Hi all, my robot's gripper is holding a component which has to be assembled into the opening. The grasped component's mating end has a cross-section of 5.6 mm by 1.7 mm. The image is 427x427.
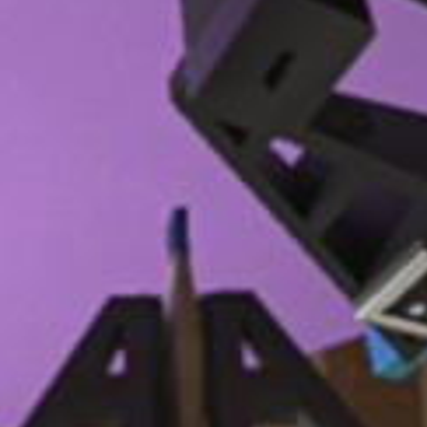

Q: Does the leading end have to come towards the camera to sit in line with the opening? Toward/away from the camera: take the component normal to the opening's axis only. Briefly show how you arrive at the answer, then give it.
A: Leading end at [176, 218], opening at [280, 69]
Gap along the axis ≈ 5.4 mm
Pushed straight in, it lands at [173, 186]
Its miss has a component of 100.0 px away from the camera
Scale that way ≈ 6.27 px/mm
Offset = 100.0 / 6.27 = 15.9 mm
Final answer: yes

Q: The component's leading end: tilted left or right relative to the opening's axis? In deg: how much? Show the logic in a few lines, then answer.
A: Leading end at [176, 218]
20 mm back along its center line: [182, 356]
If it were straight, that would be at [186, 352]
The difference has a component of 5.2 px left
At about 8.96 px/mm, that's 5.2 / 8.96 = 0.6 mm
Its tail end leans asin(0.6 / 20) = 2° that way, so its leading end points right
Final answer: 2° right

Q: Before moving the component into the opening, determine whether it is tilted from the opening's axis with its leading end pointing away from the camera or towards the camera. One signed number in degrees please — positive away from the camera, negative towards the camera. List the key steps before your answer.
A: If it were straight, the component would be seen about 48° from end-on
It's seen about 50° from end-on
Its tail end leans 50 - 48 = 2° away from the camera, so its leading end points towards the camera
Final answer: -2

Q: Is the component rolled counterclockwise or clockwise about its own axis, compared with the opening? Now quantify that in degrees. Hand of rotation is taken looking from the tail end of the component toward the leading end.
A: 14° counterclockwise

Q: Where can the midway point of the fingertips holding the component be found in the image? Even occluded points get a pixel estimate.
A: [180, 302]

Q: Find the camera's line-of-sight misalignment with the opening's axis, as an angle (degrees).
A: 41

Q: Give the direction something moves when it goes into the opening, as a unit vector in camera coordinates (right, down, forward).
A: [-0.05, -0.82, 0.57]

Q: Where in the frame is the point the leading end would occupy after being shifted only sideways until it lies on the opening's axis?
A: [286, 102]
